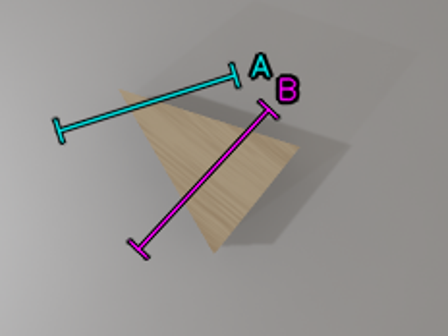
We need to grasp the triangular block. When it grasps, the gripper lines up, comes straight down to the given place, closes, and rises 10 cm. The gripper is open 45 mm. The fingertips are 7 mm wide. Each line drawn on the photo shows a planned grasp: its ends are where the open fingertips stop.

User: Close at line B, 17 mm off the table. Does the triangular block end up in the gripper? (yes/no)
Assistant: yes
